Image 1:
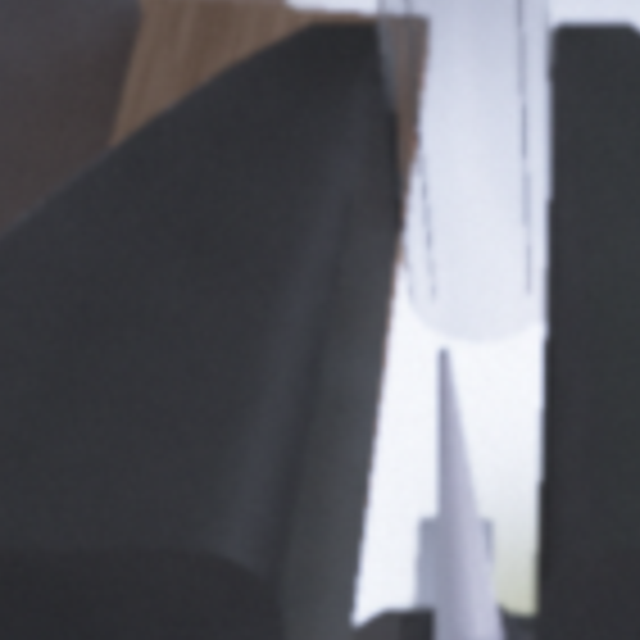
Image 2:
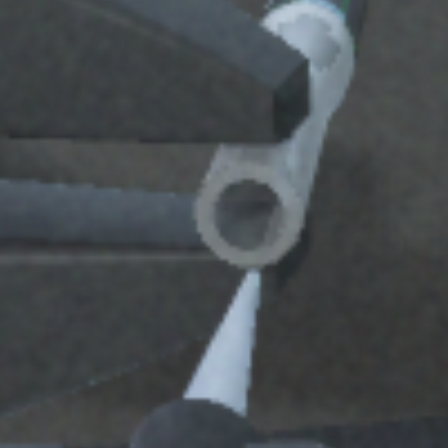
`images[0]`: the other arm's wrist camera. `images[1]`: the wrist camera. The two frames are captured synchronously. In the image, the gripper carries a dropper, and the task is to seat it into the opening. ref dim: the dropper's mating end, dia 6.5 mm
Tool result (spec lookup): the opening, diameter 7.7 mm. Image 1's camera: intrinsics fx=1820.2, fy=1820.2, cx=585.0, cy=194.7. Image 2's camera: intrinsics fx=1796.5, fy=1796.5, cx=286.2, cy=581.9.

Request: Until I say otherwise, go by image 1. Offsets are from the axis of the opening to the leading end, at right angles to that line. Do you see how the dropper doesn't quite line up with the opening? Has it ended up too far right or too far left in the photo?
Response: It's ended up too far left.

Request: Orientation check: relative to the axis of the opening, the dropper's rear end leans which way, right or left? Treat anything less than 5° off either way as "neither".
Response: neither

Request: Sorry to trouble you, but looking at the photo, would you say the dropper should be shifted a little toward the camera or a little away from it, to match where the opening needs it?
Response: toward
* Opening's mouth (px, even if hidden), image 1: (481, 287)
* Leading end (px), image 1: (443, 351)
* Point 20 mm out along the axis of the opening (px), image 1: (490, 446)
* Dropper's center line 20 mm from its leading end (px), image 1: (456, 497)
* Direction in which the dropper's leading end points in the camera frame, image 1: [0.00, -0.70, -0.71]
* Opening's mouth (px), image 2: (248, 215)
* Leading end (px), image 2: (253, 276)
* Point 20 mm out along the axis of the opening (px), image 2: (227, 278)
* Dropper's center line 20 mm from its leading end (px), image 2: (231, 348)
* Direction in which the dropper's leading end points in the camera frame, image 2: [0.08, -0.48, 0.87]
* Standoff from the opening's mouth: 9.3 mm
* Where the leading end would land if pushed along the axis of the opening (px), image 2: (262, 247)
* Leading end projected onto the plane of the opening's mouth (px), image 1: (437, 274)
